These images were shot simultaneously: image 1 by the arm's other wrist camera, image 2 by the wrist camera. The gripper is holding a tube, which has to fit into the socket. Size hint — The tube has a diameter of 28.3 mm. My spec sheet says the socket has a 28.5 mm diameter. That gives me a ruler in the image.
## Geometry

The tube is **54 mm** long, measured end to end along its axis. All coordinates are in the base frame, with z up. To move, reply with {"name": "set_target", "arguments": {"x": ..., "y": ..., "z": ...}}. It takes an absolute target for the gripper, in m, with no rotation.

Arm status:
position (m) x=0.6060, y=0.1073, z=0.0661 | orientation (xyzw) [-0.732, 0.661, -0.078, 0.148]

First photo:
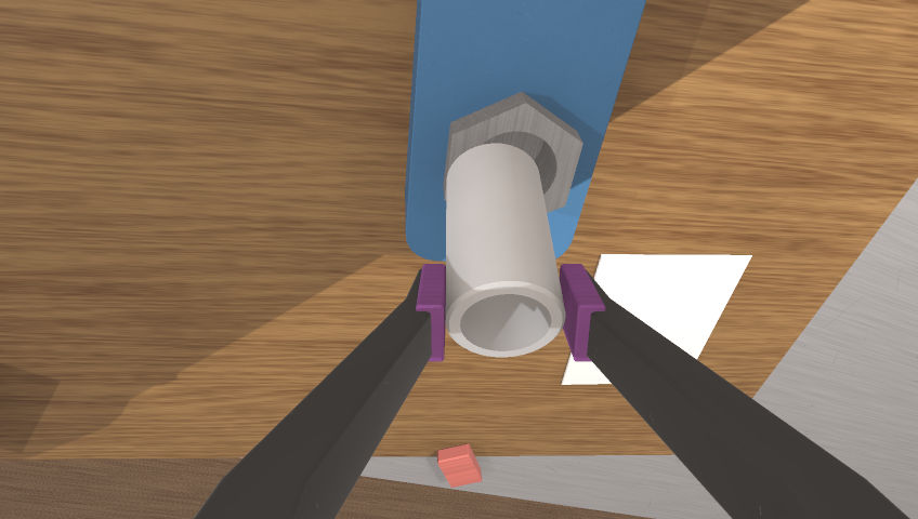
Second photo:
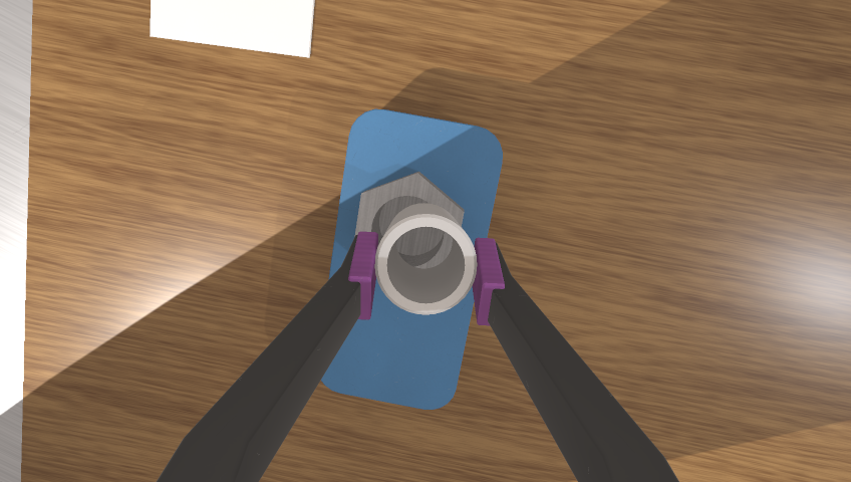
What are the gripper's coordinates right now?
x=0.6060, y=0.1073, z=0.0661
